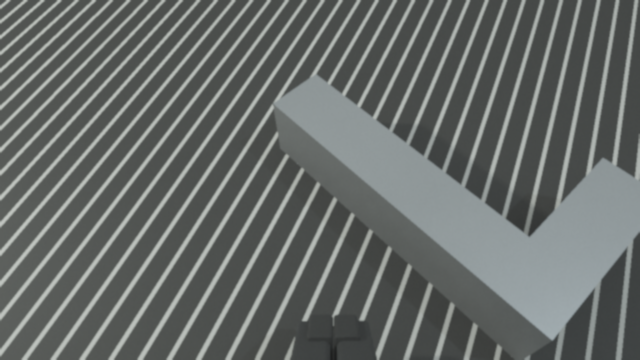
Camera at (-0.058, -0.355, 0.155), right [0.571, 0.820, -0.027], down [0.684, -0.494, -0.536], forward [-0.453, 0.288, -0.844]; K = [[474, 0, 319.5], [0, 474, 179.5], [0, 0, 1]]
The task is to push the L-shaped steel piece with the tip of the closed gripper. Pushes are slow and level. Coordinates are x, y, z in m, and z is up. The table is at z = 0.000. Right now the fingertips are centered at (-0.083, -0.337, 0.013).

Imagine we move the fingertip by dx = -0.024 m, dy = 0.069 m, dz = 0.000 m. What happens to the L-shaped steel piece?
It slides, and turns clockwise by about 15° (seen from above).

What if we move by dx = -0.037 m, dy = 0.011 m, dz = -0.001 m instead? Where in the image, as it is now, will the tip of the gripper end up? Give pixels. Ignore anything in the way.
(294, 241)

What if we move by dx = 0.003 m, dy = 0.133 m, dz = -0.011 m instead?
(618, 160)
